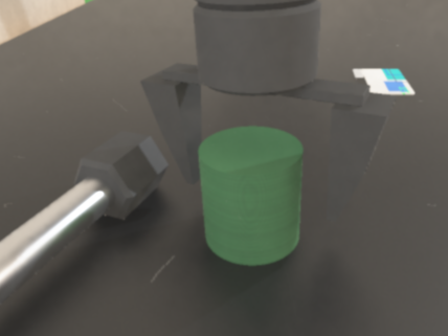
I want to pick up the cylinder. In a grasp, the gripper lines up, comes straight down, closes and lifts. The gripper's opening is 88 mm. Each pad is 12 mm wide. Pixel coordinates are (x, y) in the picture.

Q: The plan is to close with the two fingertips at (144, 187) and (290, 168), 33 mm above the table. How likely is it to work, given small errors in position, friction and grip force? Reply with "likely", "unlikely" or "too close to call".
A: too close to call
